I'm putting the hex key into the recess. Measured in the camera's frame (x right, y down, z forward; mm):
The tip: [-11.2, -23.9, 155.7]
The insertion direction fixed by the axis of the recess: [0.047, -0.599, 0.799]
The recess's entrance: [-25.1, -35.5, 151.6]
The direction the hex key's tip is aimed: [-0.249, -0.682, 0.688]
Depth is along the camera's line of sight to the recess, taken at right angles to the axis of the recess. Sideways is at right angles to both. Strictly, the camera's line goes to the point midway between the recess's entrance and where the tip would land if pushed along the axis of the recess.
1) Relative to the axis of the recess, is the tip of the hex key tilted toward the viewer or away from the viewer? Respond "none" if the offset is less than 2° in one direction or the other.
none

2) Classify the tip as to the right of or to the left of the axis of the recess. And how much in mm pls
right, 17.1 mm

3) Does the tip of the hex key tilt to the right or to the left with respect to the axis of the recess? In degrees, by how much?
left, 19°

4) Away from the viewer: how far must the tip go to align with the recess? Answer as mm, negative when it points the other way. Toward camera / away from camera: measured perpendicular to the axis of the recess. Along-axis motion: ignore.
-6.2
